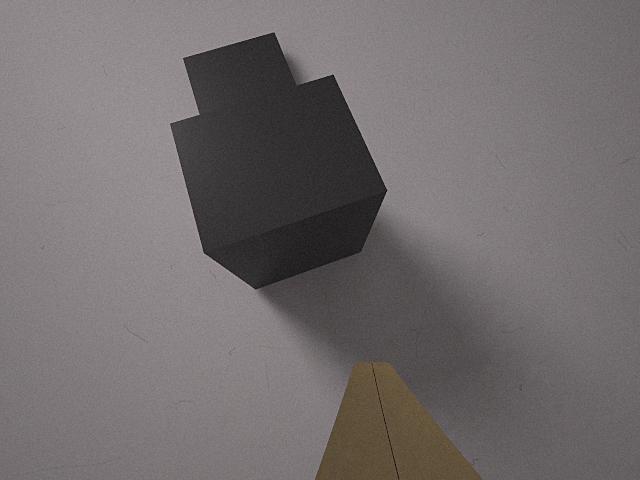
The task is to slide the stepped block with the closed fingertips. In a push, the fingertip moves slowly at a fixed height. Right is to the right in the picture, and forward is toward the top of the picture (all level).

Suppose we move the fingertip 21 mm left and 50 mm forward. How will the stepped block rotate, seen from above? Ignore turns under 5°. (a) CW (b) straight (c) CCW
b

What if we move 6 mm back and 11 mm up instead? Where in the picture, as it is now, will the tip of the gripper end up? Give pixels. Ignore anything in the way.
(378, 397)

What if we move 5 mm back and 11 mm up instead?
(378, 393)
